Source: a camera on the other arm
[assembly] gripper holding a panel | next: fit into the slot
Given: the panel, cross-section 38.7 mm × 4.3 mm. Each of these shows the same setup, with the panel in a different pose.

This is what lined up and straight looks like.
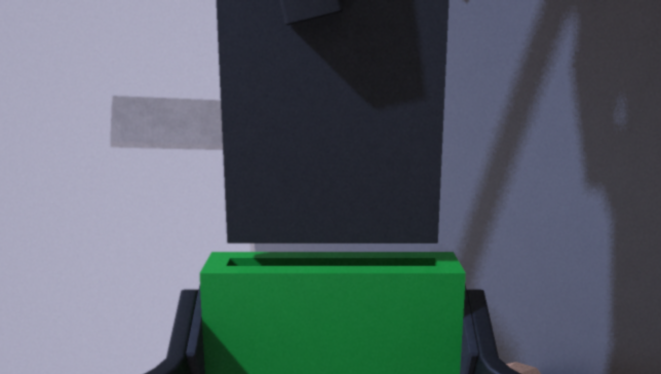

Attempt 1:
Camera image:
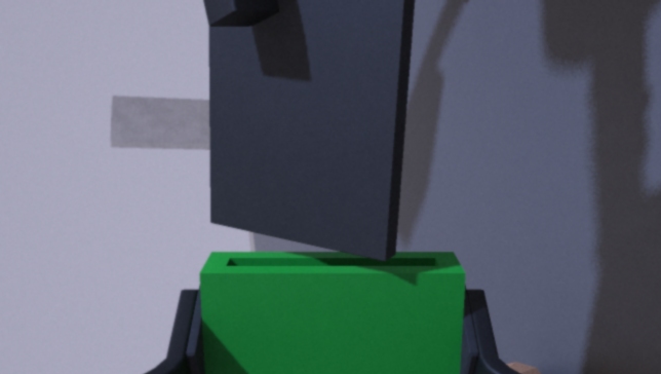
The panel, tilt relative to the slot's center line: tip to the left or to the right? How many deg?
left, 2.5 degrees
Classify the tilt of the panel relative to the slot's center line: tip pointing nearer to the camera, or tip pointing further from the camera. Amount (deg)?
further, 0.9 degrees
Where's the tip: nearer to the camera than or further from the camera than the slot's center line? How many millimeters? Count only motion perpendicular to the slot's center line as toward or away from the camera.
further, 2 mm
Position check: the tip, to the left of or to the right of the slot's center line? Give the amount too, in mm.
left, 6 mm
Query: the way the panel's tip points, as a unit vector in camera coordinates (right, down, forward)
[-0.04, 0.95, 0.30]
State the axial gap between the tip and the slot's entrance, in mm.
4 mm

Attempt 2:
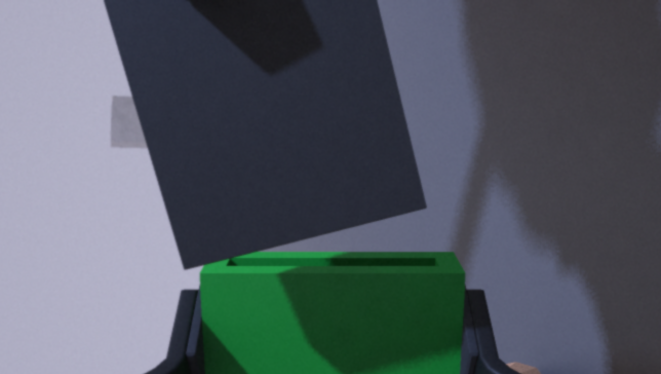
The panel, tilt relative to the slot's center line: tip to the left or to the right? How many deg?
right, 14.5 degrees
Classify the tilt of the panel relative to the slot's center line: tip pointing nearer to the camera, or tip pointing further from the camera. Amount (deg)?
nearer, 8.1 degrees
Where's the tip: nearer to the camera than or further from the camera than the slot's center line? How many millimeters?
nearer, 20 mm
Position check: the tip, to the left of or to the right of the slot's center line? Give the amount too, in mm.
left, 5 mm
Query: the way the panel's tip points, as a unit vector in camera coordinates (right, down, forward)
[0.25, 0.96, 0.15]
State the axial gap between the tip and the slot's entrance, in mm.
10 mm

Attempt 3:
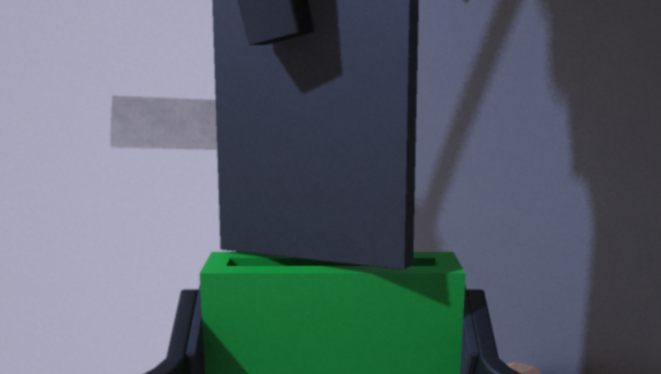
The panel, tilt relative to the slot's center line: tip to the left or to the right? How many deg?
0.0 degrees
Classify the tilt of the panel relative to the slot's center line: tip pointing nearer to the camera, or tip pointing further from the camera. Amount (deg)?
nearer, 5.7 degrees
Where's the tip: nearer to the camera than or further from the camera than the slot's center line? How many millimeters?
nearer, 1 mm
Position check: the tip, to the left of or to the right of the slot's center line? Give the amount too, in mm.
left, 4 mm
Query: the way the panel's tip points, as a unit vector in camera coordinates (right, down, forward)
[0.00, 0.98, 0.19]
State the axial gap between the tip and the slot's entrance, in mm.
1 mm

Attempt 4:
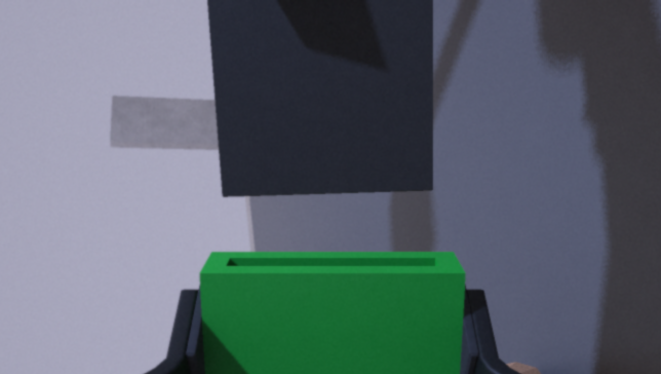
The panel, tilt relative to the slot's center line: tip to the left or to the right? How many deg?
right, 2.1 degrees
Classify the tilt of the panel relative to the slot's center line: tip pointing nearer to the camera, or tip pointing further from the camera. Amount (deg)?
nearer, 2.6 degrees
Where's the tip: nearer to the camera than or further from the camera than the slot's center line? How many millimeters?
further, 2 mm
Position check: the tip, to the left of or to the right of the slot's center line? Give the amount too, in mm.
left, 1 mm
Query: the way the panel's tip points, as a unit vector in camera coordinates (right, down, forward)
[0.04, 0.97, 0.24]
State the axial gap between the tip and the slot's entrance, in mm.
13 mm
